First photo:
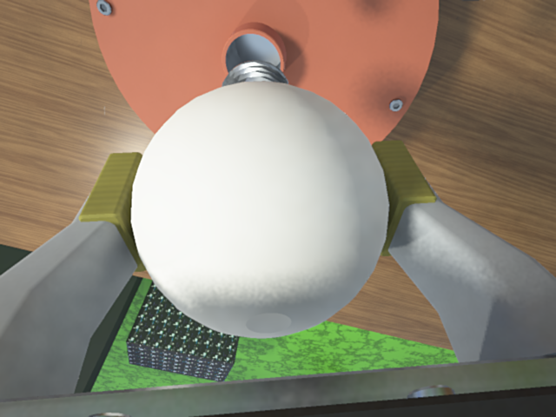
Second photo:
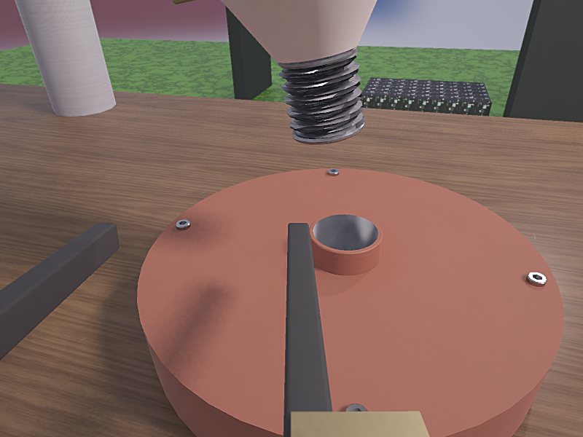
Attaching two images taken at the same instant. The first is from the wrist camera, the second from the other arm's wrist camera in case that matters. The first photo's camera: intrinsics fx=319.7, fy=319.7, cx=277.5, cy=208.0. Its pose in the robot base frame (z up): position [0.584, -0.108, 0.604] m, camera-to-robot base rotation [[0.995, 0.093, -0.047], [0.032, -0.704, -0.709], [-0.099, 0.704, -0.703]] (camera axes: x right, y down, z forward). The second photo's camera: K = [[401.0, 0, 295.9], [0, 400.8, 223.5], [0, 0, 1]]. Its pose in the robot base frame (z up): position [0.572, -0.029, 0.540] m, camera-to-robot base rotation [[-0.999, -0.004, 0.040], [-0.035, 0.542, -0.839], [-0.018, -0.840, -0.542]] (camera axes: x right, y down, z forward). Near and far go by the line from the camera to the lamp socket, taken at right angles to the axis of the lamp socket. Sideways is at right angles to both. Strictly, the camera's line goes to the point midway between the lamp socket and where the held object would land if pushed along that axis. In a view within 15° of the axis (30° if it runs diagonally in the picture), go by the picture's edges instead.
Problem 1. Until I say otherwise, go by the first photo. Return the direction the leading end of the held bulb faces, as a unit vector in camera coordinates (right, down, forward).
[-0.07, -0.71, 0.70]
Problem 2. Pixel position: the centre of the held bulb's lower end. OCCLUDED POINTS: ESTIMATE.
(256, 94)
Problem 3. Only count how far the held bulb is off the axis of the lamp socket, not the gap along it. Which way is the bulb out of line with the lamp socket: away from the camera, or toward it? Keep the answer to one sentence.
It is out of line toward the camera.
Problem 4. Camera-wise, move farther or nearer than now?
Farther
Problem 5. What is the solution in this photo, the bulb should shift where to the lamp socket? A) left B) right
A
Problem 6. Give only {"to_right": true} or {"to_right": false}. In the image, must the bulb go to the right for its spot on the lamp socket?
{"to_right": false}
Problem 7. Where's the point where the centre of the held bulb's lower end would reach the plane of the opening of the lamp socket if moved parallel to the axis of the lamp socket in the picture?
(270, 49)
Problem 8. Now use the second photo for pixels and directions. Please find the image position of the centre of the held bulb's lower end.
(328, 131)
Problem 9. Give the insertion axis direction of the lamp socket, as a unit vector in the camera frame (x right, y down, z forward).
[0.02, 0.84, 0.54]
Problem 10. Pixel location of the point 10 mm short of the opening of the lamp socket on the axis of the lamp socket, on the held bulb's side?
(346, 210)
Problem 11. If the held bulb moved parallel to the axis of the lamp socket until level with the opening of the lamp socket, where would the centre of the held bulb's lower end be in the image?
(325, 241)
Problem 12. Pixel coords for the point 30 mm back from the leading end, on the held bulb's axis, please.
(313, 37)
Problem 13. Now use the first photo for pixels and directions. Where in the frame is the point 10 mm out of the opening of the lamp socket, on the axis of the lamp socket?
(249, 72)
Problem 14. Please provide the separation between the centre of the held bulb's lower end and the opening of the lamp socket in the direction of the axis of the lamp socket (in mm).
46.3 mm
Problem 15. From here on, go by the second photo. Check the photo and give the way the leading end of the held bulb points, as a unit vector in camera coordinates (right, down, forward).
[0.19, 0.83, 0.52]
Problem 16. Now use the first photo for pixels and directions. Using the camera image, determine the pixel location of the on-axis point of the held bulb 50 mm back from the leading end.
(261, 183)
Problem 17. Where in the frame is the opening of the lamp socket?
(252, 64)
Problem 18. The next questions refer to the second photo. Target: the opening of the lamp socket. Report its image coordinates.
(345, 231)
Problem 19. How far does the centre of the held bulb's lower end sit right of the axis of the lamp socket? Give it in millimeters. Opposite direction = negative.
-8.0
